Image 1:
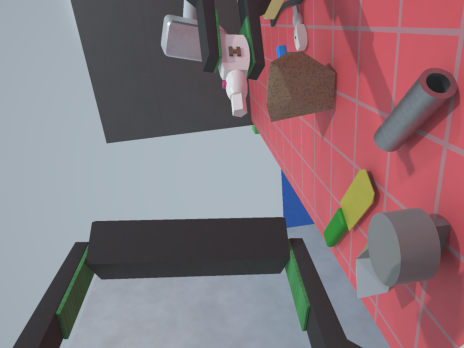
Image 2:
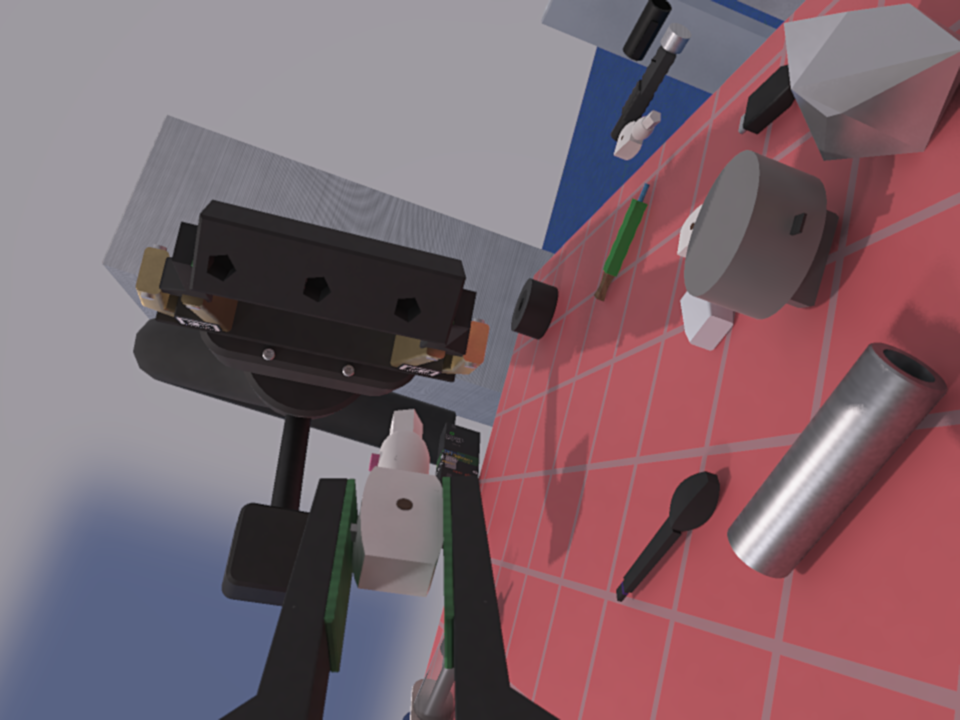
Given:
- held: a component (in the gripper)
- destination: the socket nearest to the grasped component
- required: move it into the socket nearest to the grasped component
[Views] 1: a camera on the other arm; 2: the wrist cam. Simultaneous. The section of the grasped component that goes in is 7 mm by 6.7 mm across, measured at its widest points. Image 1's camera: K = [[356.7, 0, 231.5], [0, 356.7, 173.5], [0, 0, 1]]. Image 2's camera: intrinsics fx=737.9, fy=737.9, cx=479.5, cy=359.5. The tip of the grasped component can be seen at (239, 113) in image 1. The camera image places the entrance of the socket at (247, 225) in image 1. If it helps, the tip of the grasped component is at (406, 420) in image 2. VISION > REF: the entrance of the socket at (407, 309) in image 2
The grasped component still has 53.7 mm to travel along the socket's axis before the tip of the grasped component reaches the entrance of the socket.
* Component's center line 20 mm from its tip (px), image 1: (235, 79)
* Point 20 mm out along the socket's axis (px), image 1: (243, 181)
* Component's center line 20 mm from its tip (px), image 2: (402, 477)
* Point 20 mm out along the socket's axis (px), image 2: (409, 338)
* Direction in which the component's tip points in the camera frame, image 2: [-0.05, -0.48, 0.87]
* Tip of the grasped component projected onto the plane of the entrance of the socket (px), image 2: (402, 325)
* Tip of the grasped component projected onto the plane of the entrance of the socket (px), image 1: (247, 220)

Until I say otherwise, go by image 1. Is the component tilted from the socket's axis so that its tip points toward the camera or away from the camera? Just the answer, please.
Away

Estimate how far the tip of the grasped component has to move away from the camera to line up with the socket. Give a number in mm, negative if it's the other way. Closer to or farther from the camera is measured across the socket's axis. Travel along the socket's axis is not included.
5.1

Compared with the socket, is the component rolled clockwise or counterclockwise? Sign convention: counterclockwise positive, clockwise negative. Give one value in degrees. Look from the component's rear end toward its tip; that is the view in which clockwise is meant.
3

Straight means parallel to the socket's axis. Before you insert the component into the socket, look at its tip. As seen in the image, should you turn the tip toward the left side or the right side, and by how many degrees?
The left side, 2 degrees

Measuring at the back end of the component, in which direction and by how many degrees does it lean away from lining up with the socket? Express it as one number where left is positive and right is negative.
+2°

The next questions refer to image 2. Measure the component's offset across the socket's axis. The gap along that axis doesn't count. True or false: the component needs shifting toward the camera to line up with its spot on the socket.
True

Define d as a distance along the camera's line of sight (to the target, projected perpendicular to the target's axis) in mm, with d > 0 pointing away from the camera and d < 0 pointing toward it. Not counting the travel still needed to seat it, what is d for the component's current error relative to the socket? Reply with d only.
4.8

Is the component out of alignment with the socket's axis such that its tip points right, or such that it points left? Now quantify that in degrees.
3 degrees right

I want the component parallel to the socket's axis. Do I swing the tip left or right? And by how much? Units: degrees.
3 degrees left
